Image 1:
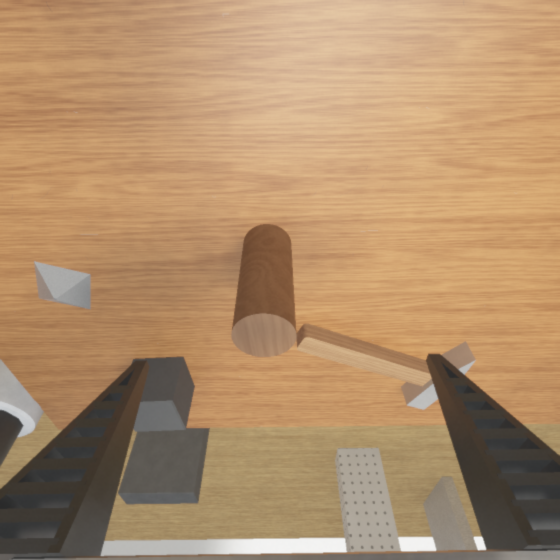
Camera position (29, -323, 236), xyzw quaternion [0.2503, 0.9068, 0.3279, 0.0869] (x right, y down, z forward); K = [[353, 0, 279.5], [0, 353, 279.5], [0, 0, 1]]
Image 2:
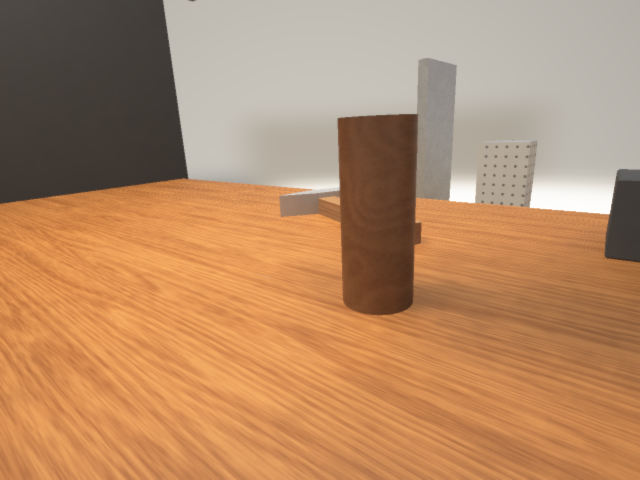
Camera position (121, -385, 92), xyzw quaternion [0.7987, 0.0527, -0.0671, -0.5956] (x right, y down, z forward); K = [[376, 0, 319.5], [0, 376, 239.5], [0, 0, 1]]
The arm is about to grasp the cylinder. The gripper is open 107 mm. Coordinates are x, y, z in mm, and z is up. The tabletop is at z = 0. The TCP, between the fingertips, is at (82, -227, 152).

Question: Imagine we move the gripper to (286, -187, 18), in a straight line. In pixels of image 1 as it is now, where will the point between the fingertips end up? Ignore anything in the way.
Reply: (114, 336)

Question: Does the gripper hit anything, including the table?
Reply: Yes.

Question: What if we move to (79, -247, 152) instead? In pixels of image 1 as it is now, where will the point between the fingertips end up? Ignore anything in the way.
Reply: (265, 325)

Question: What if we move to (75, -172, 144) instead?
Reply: (357, 403)

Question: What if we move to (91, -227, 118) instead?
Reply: (268, 307)

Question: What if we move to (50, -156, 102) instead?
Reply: (395, 337)

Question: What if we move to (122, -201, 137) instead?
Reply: (242, 390)

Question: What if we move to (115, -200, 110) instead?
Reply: (257, 343)

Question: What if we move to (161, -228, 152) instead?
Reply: (135, 415)

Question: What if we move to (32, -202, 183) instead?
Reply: (468, 433)
